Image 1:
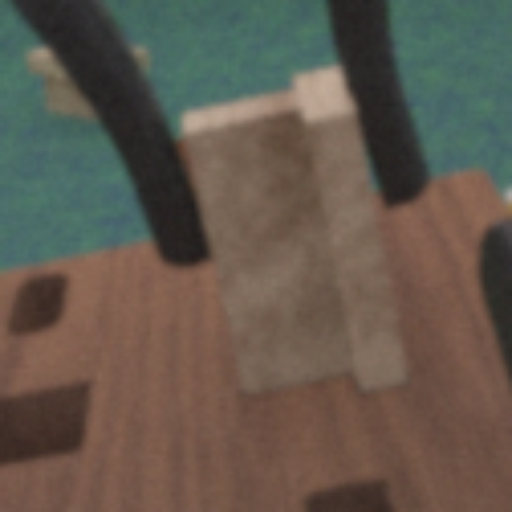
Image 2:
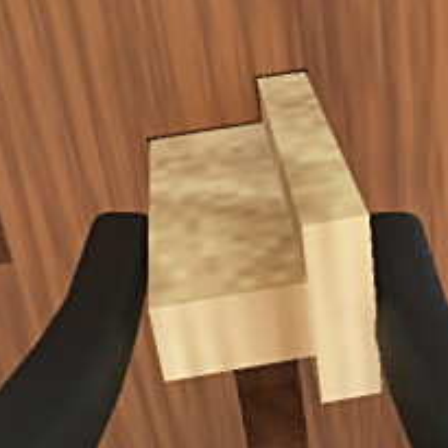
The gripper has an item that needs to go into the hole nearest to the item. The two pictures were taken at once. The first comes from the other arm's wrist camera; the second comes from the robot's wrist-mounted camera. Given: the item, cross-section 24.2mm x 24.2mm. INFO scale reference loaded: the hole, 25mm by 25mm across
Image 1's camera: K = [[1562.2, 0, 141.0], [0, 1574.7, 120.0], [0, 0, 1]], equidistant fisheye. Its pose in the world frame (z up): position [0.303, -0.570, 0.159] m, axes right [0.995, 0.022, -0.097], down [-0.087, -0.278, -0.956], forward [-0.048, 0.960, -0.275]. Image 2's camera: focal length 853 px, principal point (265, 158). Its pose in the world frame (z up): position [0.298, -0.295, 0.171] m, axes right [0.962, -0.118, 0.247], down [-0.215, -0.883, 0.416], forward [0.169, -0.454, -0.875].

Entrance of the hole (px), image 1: (320, 365)
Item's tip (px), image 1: (320, 364)
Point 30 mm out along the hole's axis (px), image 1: (281, 183)
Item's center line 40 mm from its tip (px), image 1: (267, 118)
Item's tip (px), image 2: (234, 157)
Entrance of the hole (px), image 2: (234, 156)
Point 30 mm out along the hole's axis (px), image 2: (255, 265)
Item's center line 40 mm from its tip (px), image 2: (264, 316)
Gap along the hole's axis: 0 mm
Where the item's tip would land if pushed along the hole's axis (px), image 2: (234, 156)
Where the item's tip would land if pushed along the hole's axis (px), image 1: (320, 365)
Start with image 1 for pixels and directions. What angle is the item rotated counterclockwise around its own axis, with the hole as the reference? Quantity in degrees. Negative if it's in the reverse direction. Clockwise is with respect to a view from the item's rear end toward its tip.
0
